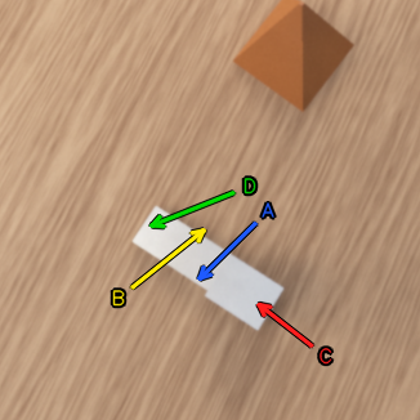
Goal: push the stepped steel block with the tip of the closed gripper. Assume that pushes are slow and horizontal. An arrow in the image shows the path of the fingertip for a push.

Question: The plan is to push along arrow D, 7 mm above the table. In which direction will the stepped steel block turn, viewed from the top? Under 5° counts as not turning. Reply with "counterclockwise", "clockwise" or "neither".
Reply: counterclockwise
